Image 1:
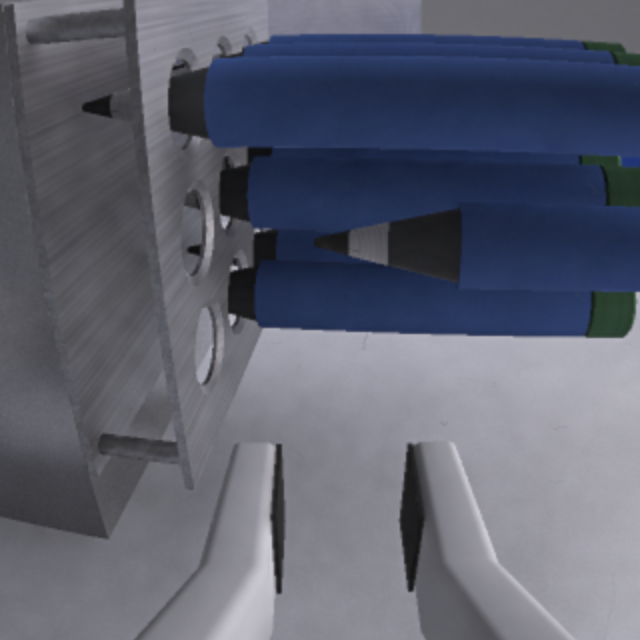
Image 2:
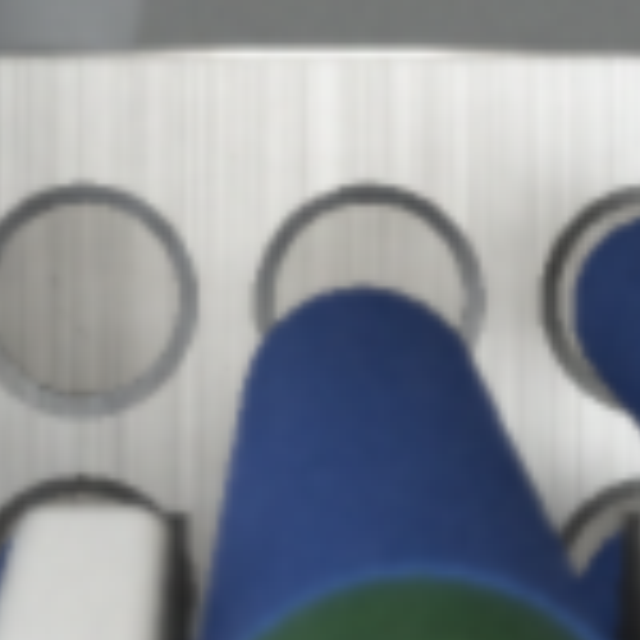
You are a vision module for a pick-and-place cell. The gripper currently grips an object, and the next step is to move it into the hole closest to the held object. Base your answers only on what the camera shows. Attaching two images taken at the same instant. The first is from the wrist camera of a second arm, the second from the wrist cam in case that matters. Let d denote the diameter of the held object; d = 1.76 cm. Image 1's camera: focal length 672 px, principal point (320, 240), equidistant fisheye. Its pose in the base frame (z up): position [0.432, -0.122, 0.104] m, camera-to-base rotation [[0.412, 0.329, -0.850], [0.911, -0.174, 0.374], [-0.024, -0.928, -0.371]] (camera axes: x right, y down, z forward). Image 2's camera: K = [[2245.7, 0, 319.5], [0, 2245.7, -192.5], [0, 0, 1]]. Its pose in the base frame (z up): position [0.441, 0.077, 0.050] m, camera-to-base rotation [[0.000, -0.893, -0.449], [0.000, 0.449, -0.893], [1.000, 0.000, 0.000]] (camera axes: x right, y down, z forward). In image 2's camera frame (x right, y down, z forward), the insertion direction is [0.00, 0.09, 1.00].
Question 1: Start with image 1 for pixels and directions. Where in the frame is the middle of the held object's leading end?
(314, 242)
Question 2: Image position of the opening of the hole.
(198, 232)
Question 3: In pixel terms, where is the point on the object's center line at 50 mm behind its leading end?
(558, 247)
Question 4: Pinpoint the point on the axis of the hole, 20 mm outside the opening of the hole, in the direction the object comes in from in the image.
(292, 235)
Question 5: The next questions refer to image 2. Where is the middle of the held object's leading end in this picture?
(354, 349)
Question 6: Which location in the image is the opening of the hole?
(369, 300)
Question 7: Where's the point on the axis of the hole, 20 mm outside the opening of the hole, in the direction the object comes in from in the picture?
(374, 330)
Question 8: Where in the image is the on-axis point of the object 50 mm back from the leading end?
(370, 467)
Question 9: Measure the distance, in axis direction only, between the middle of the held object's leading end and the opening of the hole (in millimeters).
24.3 mm
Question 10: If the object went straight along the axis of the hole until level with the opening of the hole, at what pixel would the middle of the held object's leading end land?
(350, 311)
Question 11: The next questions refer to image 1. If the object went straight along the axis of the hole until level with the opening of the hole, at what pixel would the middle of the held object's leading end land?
(200, 239)
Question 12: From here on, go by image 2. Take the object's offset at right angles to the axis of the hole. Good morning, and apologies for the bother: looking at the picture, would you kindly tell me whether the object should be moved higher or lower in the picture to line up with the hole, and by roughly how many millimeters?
Higher, by 1.0 mm
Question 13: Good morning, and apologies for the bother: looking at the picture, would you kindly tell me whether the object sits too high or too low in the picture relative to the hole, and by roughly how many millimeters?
Too low, by 1.0 mm
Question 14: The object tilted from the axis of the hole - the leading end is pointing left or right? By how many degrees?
0°
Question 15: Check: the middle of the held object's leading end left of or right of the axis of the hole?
left
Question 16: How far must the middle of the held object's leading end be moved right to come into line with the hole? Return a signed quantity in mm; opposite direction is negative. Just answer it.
1.8
